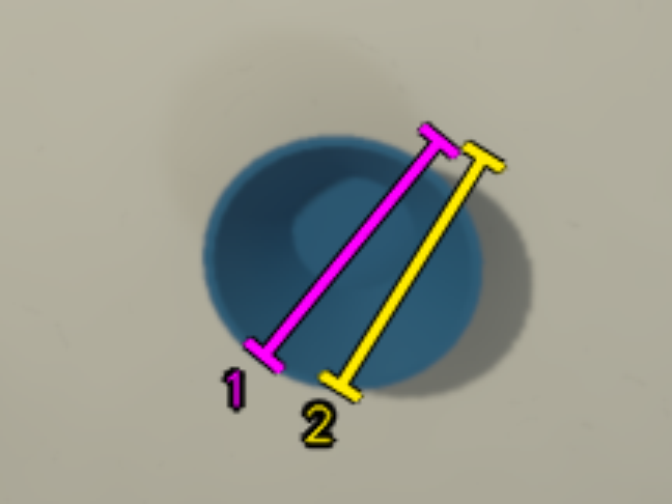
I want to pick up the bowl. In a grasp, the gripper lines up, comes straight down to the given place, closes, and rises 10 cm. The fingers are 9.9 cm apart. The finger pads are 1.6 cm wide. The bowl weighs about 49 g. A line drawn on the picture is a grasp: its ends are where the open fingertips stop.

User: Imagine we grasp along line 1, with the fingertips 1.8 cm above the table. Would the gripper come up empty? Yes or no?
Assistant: No
